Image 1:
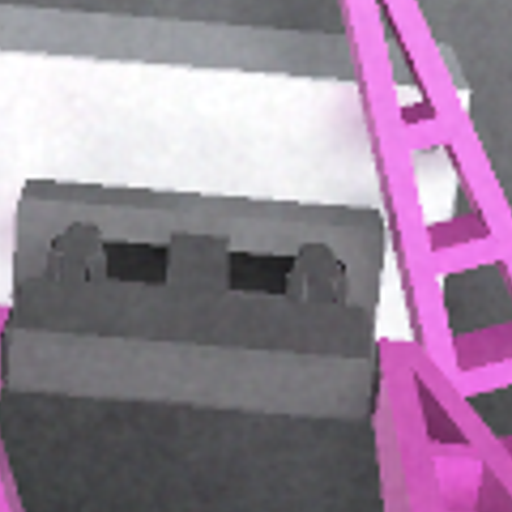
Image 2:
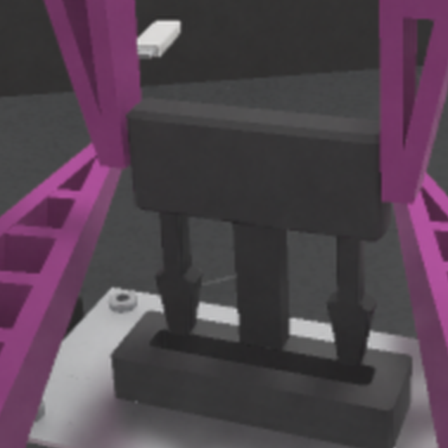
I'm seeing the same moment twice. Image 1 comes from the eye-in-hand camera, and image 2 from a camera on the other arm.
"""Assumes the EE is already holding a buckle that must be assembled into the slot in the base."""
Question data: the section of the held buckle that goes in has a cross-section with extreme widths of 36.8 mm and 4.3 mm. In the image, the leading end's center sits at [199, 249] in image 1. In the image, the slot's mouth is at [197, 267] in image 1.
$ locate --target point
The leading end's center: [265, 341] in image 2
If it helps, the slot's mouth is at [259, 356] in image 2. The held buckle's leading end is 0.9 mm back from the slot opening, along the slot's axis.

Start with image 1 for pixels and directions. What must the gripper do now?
Shift the buckle 3 mm to the far side. Then slide it straight in.
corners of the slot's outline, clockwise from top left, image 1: [51, 235], [347, 261], [342, 299], [49, 274]
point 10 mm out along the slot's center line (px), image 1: [195, 296]
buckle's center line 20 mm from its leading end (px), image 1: [194, 308]
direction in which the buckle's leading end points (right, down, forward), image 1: [0.02, -0.35, 0.94]
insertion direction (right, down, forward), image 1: [0.02, -0.35, 0.94]
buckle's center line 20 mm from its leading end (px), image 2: [260, 234]
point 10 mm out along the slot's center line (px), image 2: [257, 303]
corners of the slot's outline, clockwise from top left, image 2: [160, 328], [377, 367], [369, 387], [146, 345]
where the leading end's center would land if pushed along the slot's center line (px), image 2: [265, 346]
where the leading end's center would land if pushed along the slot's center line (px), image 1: [199, 246]

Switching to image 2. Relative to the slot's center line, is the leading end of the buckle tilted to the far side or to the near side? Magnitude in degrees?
0°

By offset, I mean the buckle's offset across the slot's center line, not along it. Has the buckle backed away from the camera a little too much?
Yes
